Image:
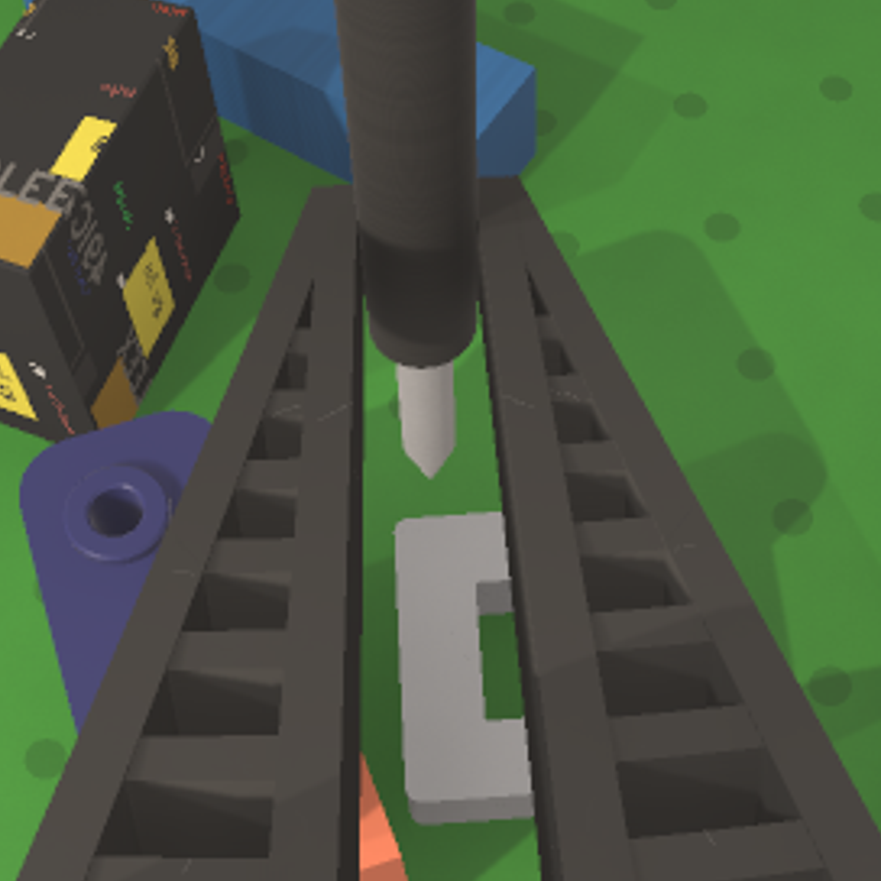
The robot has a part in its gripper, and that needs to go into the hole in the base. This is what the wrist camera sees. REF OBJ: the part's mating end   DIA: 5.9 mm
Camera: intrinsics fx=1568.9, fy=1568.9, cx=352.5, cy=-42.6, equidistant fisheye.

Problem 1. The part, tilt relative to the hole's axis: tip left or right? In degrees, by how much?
1° left

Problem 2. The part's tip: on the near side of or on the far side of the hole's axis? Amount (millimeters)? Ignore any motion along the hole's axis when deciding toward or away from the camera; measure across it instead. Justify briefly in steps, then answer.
Tip at (430, 474), hole at (115, 510)
Gap along the axis ≈ 9.8 mm
Pushed straight in, it lands at (434, 511)
Its miss has a component of 85.6 px to the near side
Scale that way ≈ 7.12 px/mm
Offset = 85.6 / 7.12 = 12.0 mm
=> 12.0 mm to the near side

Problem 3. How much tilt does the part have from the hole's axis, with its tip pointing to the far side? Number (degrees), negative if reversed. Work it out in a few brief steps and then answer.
If it were straight, the part would be seen about 28° from end-on
It's seen about 26° from end-on
Its rear end leans 28 - 26 = 2° to the near side, so its tip points to the far side
=> 2

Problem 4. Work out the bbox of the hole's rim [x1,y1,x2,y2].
[88, 486, 142, 534]

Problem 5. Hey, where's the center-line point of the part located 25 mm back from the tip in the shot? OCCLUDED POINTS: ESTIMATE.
(425, 369)

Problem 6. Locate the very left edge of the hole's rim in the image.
(89, 517)

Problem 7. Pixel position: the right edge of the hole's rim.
(142, 503)

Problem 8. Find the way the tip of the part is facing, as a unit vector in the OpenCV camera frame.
[0.06, 0.70, 0.71]
